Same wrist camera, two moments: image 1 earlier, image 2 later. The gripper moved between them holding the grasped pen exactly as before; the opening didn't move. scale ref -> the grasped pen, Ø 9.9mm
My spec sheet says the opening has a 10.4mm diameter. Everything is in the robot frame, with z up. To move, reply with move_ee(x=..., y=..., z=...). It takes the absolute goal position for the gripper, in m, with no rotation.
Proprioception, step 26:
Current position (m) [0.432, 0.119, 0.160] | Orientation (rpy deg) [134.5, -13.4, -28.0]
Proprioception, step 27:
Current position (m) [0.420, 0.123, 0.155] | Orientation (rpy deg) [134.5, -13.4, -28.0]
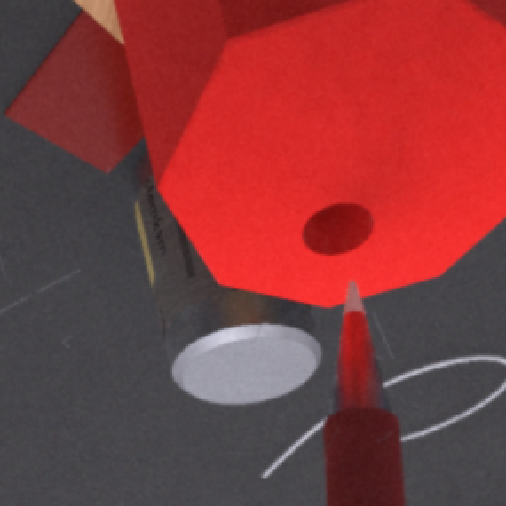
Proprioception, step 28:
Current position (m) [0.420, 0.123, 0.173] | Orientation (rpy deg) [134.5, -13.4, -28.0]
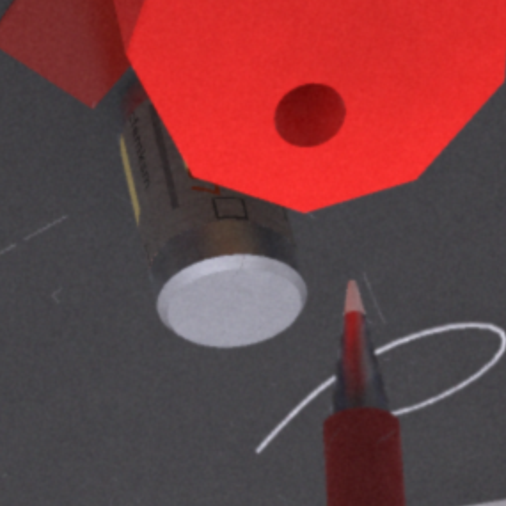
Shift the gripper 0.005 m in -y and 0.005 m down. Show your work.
Now at [0.420, 0.123, 0.173]
Move by [0.000, -0.005, -0.005]
x: 0.420 + 0.000 = 0.420
y: 0.123 - 0.005 = 0.118
z: 0.173 - 0.005 = 0.168
Answer: move_ee(x=0.420, y=0.118, z=0.168)
